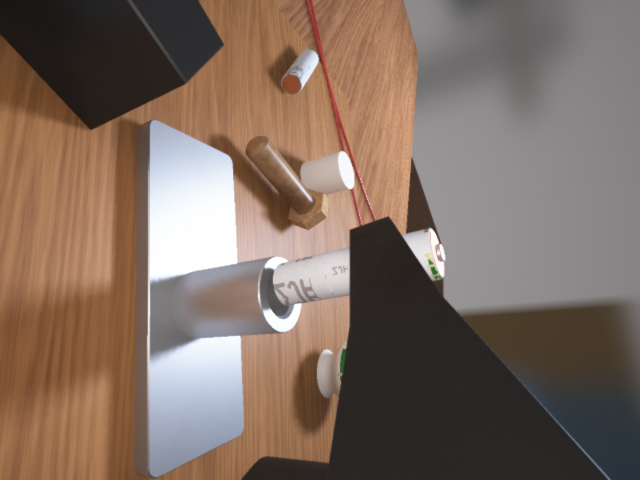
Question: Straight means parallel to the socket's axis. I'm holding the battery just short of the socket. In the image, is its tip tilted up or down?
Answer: Down
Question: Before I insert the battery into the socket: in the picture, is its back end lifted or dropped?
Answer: Lifted
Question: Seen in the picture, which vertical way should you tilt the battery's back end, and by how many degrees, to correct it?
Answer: Down, 3°
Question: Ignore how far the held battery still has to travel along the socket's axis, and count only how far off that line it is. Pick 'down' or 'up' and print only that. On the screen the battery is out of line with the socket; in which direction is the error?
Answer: up
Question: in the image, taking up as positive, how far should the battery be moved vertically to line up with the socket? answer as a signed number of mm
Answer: -3 mm
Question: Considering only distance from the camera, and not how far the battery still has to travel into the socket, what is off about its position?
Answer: It is too close to the camera
